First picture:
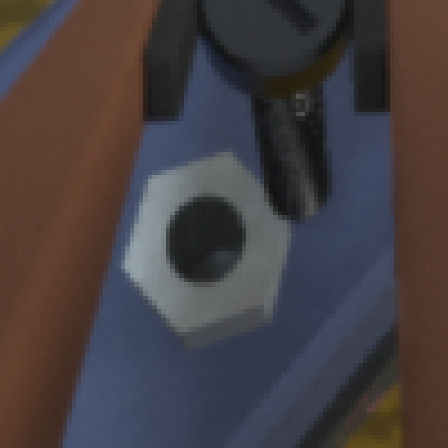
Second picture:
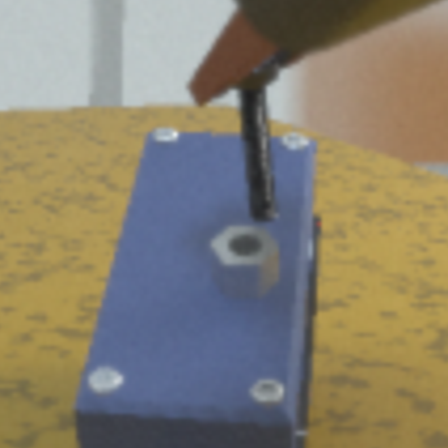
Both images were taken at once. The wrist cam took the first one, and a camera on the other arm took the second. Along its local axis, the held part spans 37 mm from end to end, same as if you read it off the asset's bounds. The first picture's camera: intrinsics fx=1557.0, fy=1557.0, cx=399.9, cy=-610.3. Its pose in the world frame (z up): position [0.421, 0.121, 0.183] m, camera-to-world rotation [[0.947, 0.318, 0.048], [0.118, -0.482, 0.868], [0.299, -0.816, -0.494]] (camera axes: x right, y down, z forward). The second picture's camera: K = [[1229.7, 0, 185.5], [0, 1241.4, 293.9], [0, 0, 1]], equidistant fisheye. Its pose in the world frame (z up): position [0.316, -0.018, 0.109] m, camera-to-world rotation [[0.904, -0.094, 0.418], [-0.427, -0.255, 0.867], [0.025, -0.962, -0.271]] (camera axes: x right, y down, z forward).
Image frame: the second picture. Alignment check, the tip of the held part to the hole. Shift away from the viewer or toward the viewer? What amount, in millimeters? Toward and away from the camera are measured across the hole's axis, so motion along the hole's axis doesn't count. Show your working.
The second picture: tip at [263, 216], hole at [244, 245]
The first picture: tip at [298, 186], hole at [205, 239]
Let g be the gap along the axis, d the offset away from the second picture's camera, and s the offset to the right in the second picture
s ≈ 3.9 mm
In the second picture it looks 6.2 mm out along the axis: 0.79 g + 0.62 d - 0.01 s = 6.2
In the first picture it looks 8.9 mm across the axis (right is positive): 0.9 d + 0.44 s = 8.9
Solving: g = 1.6 mm, d = 8.0 mm
Answer: Toward, 8.0 mm
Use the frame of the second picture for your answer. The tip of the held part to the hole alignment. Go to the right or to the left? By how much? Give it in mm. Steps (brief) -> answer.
Tip at [263, 216], hole at [244, 245]
Gap along the axis ≈ 1.6 mm
Pushed straight in, it lands at [263, 222]
Its miss has a component of 18.5 px to the right
Scale that way ≈ 4.74 px/mm
Offset = 18.5 / 4.74 = 3.9 mm
Answer: Left, 3.9 mm
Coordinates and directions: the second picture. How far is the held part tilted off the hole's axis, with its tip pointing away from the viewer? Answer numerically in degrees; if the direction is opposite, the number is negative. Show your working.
Tip at [263, 216]
30 mm back along its center line: [251, 88]
If it were straight, that would be at [264, 94]
The difference has a component of 6.6 px away from the viewer
At about 2.61 px/mm, that's 6.6 / 2.61 = 2.5 mm
Its tail end leans asin(2.5 / 30) = 5° that way, so its tip points toward the viewer
Answer: -5
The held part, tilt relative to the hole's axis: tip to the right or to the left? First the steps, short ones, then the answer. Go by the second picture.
Tip at [263, 216]
30 mm back along its center line: [251, 88]
If it were straight, that would be at [264, 94]
The difference has a component of 13.1 px to the left
At about 5.02 px/mm, that's 13.1 / 5.02 = 2.6 mm
Its tail end leans asin(2.6 / 30) = 5° that way, so its tip points to the right
Answer: Right
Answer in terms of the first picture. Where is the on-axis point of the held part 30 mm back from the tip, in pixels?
[279, 35]
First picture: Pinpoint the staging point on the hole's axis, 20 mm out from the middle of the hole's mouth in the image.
[184, 181]
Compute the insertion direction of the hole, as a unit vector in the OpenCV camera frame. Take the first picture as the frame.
[-0.01, 0.64, 0.77]
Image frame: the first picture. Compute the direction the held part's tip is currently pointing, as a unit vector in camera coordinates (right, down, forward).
[0.00, 0.73, 0.68]
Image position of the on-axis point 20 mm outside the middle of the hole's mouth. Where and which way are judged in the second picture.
[244, 165]
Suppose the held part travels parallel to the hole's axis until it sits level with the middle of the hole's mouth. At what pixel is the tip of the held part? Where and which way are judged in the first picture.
[298, 191]
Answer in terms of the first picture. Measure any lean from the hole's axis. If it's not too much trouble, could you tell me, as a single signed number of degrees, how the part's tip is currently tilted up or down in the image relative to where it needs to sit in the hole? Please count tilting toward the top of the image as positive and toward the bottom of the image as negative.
-7°
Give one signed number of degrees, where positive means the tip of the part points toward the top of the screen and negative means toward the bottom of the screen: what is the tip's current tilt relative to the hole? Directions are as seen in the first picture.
-7
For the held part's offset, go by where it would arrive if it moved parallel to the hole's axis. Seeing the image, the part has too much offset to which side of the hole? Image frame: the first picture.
The right
